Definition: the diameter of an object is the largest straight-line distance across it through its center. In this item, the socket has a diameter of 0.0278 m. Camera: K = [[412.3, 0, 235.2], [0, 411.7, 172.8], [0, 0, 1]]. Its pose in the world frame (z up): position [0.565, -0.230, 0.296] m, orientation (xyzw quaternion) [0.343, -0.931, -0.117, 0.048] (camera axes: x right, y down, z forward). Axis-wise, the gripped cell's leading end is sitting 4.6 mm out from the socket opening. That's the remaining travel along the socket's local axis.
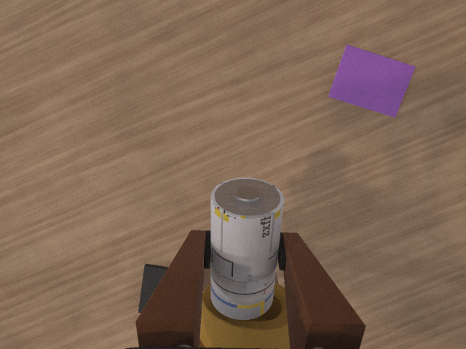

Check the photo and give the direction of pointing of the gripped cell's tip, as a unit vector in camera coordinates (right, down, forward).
[-0.03, 0.86, 0.51]
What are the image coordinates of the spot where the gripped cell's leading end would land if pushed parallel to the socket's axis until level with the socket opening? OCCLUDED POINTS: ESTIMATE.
[240, 305]
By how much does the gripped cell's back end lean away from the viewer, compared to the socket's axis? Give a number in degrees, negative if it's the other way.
-17
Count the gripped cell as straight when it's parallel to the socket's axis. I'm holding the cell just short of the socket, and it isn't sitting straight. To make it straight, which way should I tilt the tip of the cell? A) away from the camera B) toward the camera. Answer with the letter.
B
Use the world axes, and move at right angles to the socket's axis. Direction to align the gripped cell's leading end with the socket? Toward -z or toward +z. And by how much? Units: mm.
-z, 5.2 mm
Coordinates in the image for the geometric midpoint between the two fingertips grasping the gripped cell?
[244, 236]
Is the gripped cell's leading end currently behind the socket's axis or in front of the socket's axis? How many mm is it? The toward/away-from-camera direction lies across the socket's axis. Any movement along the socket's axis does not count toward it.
In front, 5.7 mm
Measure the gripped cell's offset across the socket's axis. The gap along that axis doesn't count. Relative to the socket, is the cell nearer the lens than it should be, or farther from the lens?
Nearer
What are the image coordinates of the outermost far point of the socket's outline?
[252, 283]
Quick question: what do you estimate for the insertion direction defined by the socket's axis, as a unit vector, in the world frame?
[-0.57, 0.82, 0.00]
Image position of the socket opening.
[250, 299]
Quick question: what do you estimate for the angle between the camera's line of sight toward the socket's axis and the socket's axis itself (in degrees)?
59°
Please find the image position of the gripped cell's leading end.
[241, 295]
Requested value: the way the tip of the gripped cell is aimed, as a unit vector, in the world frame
[-0.60, 0.75, -0.28]
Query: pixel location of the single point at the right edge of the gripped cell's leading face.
[272, 298]
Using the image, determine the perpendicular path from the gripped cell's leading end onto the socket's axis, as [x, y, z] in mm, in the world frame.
[-3.7, -2.5, -5.2]
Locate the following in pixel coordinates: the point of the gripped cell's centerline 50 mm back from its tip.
[247, 195]
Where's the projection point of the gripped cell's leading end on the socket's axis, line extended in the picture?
[251, 289]
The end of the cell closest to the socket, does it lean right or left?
It leans right.
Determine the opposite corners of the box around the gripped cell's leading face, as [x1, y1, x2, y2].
[210, 273, 272, 320]
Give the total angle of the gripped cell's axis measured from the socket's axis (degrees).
17°
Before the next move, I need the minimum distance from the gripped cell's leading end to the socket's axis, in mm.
6.9 mm
